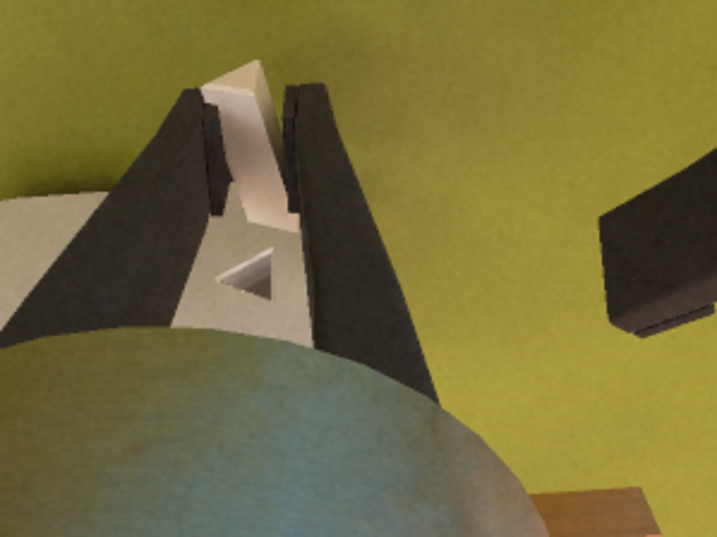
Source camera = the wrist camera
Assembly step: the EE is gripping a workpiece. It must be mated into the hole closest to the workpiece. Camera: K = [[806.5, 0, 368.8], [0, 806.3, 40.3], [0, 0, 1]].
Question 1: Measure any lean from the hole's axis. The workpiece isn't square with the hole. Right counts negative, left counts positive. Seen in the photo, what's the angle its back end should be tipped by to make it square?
-10°
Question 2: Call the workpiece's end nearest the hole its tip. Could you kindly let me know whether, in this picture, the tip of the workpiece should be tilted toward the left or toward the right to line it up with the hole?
The tip should be tilted toward the left.
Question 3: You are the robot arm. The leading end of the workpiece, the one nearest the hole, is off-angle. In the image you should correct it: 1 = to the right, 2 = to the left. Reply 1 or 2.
2
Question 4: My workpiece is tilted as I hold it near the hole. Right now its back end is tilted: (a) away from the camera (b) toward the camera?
a
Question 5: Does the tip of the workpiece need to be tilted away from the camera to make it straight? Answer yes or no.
yes
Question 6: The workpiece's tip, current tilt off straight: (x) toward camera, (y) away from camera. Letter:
x
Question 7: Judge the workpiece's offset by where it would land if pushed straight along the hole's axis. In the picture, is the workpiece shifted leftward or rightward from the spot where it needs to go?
It's shifted rightward.
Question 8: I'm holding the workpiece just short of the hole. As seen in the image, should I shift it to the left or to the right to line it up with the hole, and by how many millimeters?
To the left, 8 mm
